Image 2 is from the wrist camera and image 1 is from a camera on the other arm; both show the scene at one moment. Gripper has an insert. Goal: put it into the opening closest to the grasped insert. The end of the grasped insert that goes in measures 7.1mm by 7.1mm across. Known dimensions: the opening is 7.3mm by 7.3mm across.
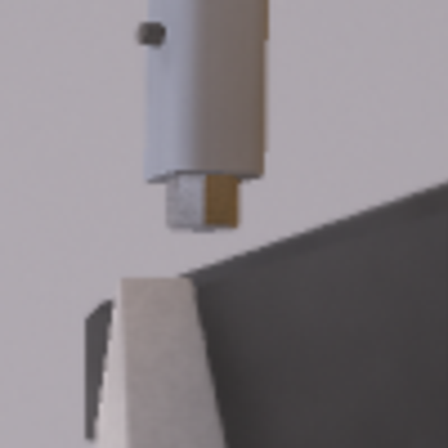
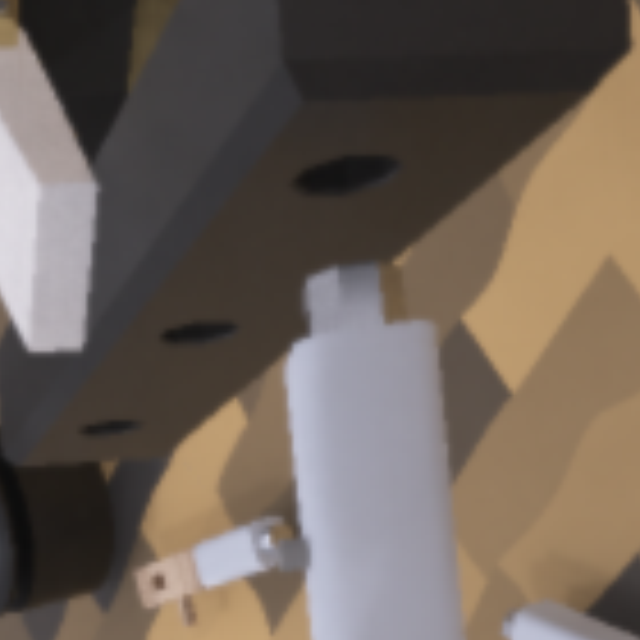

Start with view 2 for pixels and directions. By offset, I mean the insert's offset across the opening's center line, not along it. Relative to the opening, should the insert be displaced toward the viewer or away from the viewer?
Toward the viewer
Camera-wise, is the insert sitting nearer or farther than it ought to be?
farther
